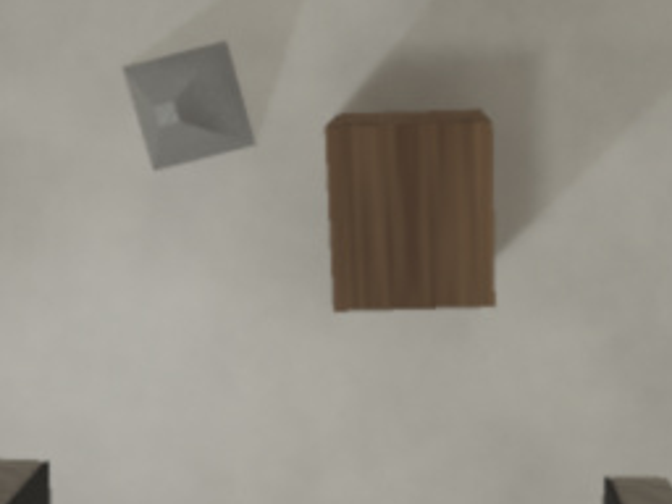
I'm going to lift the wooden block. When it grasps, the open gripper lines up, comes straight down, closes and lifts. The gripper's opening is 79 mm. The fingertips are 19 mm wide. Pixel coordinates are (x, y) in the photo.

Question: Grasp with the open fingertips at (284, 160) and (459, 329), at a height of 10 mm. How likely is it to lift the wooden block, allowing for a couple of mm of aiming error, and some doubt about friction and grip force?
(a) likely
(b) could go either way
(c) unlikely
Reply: c
